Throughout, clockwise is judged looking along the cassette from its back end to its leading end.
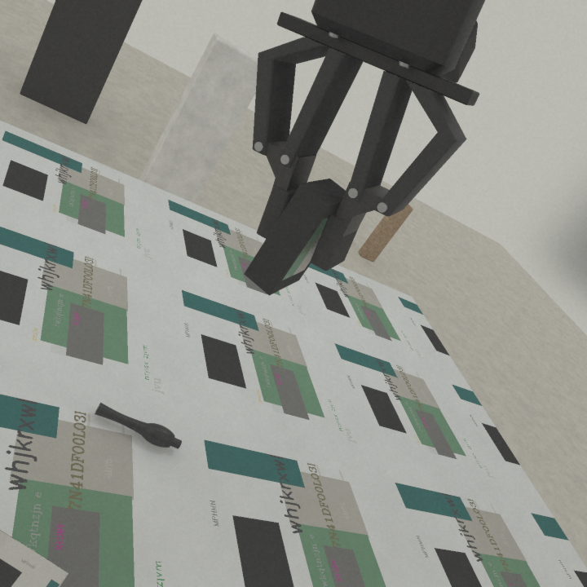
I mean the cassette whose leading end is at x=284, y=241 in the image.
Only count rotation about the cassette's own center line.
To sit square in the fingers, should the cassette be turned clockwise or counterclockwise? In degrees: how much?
11° clockwise
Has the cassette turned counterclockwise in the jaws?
Yes
